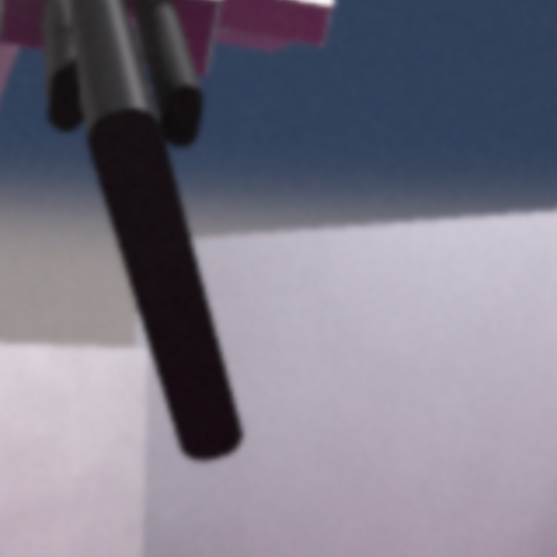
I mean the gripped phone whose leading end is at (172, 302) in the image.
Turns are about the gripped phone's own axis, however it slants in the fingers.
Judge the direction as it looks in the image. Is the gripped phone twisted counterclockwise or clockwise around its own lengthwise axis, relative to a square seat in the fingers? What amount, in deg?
24 degrees counterclockwise
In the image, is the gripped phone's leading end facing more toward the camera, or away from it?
toward
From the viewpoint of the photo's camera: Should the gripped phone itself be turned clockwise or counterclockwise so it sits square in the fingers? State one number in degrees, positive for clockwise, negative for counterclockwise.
+24
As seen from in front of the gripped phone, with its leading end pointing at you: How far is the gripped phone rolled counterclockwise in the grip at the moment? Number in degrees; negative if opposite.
+24
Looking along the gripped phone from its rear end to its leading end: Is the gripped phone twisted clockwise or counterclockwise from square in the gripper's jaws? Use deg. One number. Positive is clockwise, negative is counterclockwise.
+24
